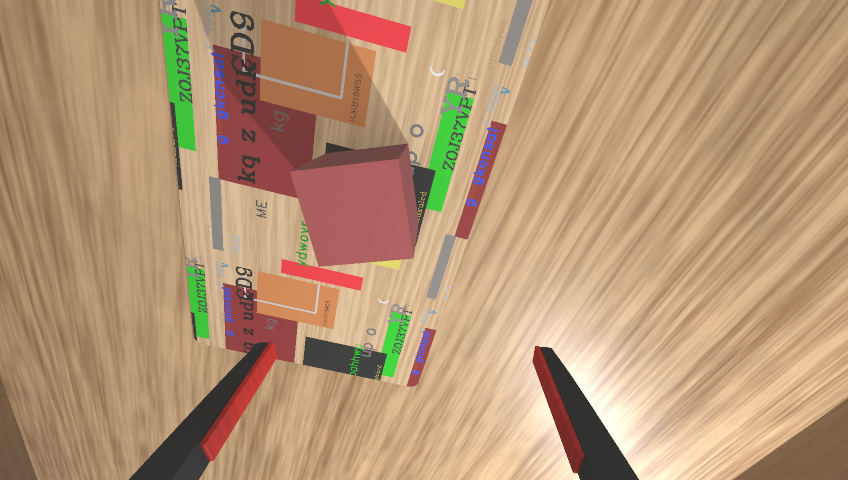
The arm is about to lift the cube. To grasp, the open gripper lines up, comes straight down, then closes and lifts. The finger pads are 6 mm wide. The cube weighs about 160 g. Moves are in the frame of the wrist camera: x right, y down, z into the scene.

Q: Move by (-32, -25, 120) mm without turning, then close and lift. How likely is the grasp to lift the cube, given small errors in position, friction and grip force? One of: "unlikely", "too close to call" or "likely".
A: unlikely
